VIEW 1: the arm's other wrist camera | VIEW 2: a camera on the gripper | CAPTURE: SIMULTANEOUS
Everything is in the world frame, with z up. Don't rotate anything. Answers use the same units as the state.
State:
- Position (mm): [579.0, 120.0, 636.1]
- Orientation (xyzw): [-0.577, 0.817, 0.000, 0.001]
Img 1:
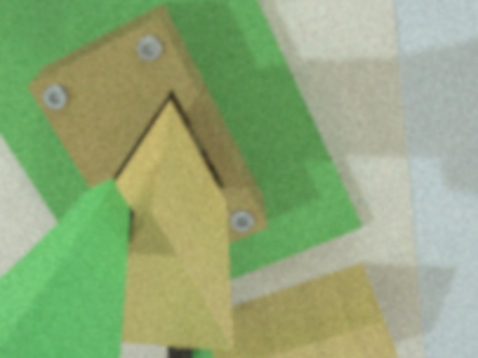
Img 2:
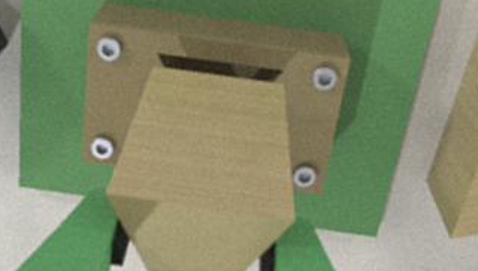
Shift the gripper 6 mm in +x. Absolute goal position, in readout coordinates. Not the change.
[585.0, 120.0, 636.1]
